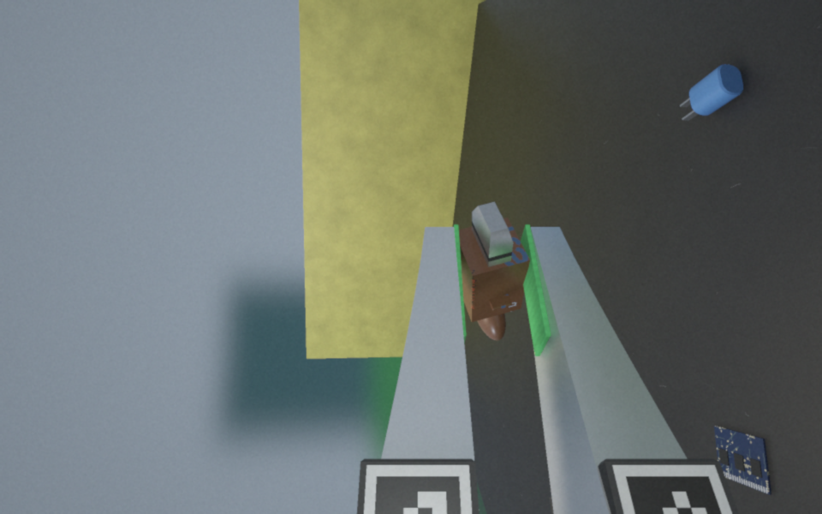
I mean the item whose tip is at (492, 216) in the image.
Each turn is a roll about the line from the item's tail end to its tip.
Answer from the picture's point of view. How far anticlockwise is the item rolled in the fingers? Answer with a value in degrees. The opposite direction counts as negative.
15
